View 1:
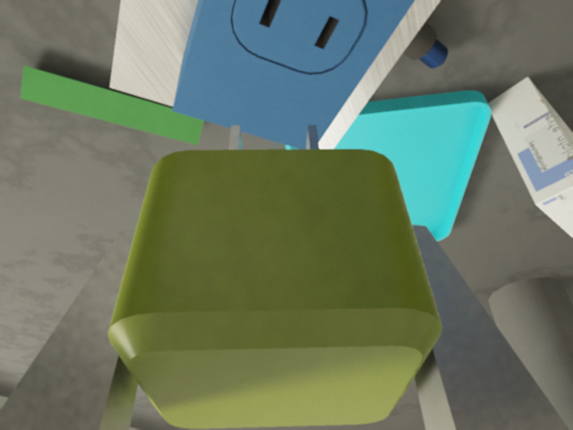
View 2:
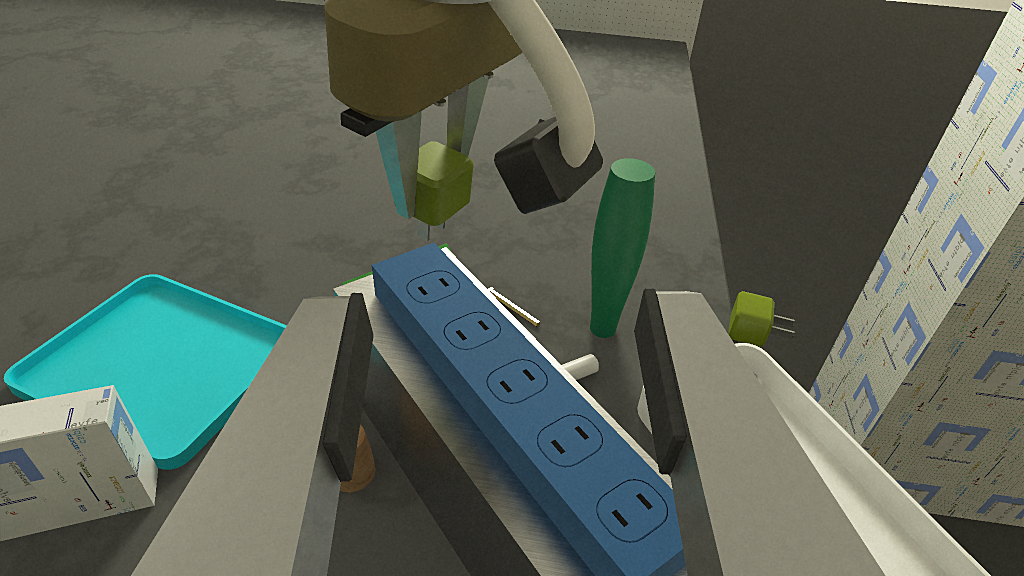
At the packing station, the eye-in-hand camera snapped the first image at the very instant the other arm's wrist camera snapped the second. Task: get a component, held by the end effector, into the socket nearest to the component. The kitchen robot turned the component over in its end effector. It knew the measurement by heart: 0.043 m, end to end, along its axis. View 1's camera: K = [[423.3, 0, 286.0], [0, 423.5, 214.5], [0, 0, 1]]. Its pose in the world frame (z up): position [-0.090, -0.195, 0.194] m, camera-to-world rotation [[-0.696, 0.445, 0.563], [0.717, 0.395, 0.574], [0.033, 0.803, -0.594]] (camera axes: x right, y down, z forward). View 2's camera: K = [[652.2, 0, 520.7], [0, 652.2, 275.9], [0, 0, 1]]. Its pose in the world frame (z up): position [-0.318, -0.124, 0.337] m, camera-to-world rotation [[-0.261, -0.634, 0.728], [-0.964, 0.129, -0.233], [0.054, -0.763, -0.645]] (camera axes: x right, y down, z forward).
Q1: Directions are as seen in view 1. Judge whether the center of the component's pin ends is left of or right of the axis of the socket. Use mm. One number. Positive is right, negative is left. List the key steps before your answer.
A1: Tip at x=274, y=138, socket at x=299, y=22
Gap along the axis ≈ 29.6 mm
Pushed straight in, it lands at x=271, y=42
Its miss has a component of 28.5 px left
Scale that way ≈ 4.77 px/mm
Offset = 28.5 / 4.77 = 6.0 mm
So: -6.0

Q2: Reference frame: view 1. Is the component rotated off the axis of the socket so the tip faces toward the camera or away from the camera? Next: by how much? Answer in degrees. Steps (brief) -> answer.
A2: Tip at x=274, y=138
30 mm back along its center line: x=276, y=289
If it were straight, that would be at x=277, y=299
The difference has a component of 9.4 px toward the camera
At about 3.5 px/mm, that's 9.4 / 3.5 = 2.7 mm
Its tail end leans asin(2.7 / 30) = 5° that way, so its tip points away from the camera
So: Away, 5 degrees

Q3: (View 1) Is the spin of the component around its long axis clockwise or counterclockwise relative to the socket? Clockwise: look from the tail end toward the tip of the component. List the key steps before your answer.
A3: Across its tip, its midline runs from x=232, y=139 to x=315, y=138
Matched to the socket, that would run from x=234, y=126 to x=311, y=151
So it's rolled about 23° counterclockwise
So: Counterclockwise

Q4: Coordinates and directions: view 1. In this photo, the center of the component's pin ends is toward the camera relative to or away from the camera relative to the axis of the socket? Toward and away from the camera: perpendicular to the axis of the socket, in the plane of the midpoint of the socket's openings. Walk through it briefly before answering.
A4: View 1: tip at x=274, y=138, socket at x=299, y=22
View 2: tip at x=431, y=232, socket at x=433, y=286
Let g be the gap along the axis, d the offset away from view 1's camera, and s the offset to the right in view 1
s ≈ -6.0 mm
In view 1 it looks 17.7 mm out along the axis: 0.49 g + 0.87 d + 0.06 s = 17.7
In view 2 it looks 27.1 mm out along the axis: 0.75 g + 0.38 d - 0.54 s = 27.1
Solving: g = 29.8 mm, d = 4.0 mm
So: Away
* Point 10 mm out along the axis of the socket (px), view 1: x=301, y=49
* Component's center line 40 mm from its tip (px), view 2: x=434, y=165
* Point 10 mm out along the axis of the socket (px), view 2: x=432, y=271
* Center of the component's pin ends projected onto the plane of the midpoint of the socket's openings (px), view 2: x=433, y=277
